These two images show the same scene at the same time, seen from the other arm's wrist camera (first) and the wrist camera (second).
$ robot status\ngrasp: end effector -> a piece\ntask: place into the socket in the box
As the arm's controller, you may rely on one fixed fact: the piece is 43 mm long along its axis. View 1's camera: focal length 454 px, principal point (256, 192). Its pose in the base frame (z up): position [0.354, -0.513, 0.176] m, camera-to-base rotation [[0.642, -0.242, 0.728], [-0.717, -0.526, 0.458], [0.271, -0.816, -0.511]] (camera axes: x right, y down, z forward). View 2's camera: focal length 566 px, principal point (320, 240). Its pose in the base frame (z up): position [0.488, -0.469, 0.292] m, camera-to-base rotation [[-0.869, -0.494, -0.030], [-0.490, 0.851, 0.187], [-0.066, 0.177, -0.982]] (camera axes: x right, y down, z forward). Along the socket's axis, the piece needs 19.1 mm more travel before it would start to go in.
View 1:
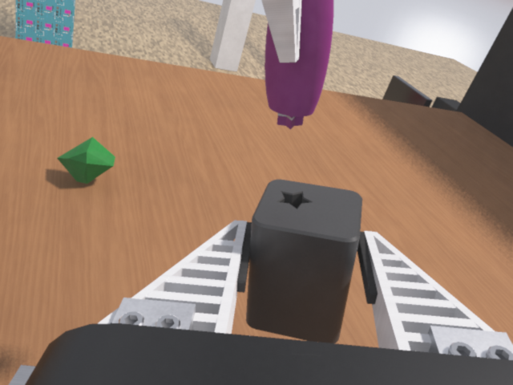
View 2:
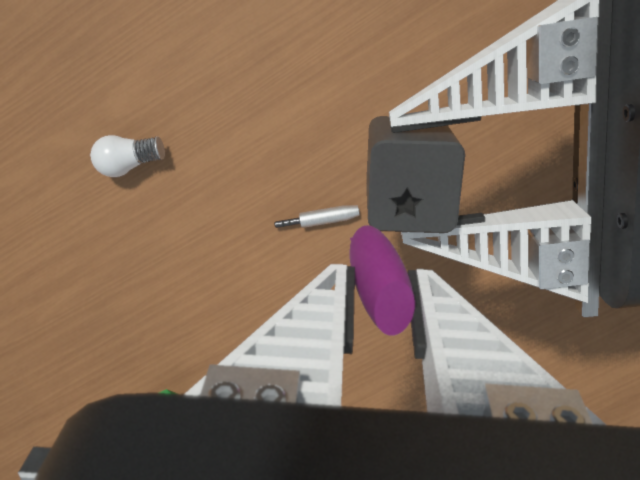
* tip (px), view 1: (289, 123)
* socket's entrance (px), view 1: (294, 198)
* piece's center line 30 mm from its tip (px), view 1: (299, 28)
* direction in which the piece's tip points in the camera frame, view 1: [-0.05, 0.78, 0.63]
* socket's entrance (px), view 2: (406, 204)
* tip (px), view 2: (362, 241)
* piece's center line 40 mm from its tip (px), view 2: (391, 303)
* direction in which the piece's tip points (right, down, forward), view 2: [-0.10, -0.36, 0.93]
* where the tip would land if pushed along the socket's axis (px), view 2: (362, 219)
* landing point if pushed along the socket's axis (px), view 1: (284, 176)

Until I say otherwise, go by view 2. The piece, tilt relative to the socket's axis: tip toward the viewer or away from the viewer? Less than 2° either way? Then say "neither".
neither

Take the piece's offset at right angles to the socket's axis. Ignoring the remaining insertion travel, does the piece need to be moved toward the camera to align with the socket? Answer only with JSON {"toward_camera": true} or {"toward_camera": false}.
{"toward_camera": true}

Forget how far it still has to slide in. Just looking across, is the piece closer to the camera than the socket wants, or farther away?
farther away

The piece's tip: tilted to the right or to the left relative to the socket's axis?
left

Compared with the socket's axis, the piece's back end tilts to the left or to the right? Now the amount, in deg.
right, 10°
